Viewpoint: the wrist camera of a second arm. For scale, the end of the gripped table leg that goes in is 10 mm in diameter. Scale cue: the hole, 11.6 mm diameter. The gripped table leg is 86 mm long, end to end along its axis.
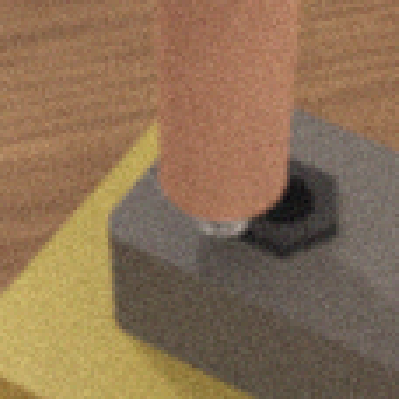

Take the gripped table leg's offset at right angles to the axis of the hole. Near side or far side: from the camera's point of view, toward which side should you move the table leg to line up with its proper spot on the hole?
Far side
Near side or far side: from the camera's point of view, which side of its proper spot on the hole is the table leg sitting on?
Near side
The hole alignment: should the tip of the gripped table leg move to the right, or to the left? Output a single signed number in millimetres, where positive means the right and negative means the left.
10.6
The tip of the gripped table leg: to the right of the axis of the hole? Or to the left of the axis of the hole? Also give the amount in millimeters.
left, 10.6 mm
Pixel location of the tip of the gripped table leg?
(221, 217)
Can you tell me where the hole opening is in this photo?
(283, 198)
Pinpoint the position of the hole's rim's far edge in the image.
(283, 174)
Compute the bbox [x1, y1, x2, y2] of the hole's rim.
[250, 174, 315, 223]
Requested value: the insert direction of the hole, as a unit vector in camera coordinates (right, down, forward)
[-0.03, 0.61, 0.79]
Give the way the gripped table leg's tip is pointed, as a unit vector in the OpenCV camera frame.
[-0.03, 0.61, 0.79]
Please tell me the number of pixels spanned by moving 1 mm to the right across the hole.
5.7
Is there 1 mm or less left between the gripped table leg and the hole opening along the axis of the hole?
yes
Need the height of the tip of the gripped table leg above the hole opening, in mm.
0.2 mm
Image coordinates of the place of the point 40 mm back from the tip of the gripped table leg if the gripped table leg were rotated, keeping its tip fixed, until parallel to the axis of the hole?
(226, 42)
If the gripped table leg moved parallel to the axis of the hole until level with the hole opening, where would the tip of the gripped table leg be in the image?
(221, 217)
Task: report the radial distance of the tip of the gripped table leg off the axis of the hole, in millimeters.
11.8 mm
